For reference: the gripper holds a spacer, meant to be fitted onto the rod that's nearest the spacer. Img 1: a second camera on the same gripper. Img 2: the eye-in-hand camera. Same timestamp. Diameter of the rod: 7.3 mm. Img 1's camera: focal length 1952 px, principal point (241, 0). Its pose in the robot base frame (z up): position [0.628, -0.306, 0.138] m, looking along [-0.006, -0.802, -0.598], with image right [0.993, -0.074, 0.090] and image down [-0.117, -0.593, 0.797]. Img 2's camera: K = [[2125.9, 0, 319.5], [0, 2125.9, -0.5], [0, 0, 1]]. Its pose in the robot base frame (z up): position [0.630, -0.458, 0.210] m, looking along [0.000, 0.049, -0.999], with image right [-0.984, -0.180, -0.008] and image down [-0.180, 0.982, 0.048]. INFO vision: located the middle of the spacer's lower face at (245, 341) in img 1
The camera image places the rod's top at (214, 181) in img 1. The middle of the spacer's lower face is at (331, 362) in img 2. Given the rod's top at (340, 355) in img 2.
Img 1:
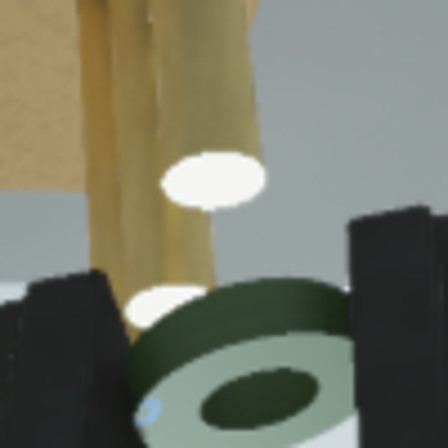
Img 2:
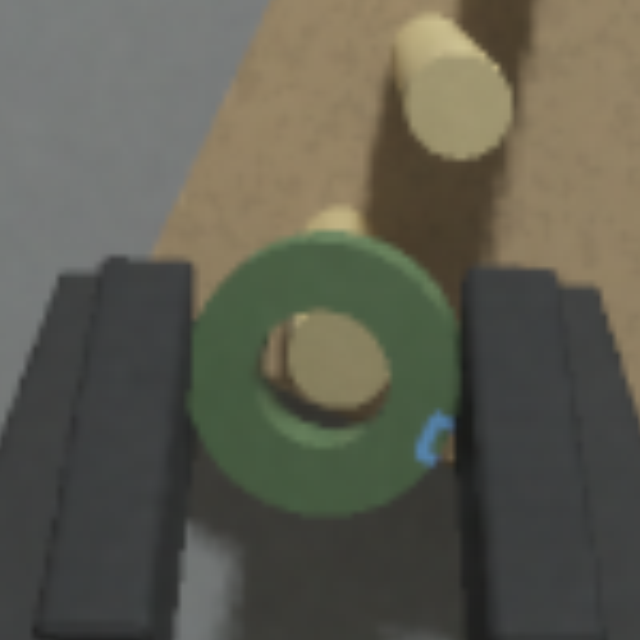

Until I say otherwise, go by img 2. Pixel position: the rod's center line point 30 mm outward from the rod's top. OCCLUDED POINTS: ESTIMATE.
(341, 472)
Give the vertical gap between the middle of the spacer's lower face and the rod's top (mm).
12 mm
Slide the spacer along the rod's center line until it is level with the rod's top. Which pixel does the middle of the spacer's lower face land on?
(331, 324)
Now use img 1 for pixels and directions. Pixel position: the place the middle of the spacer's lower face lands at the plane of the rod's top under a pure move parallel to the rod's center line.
(230, 193)
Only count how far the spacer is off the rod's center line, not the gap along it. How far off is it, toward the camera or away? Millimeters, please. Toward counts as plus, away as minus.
-2 mm
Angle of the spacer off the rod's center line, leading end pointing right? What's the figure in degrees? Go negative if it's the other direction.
-7
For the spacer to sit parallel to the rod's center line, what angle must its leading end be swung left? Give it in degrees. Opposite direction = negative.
-7
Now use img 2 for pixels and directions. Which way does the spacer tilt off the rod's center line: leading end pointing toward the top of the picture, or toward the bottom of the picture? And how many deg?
0°
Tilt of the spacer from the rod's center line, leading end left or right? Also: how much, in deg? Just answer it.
right, 7°
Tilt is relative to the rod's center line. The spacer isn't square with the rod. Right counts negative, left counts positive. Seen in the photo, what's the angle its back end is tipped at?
7°
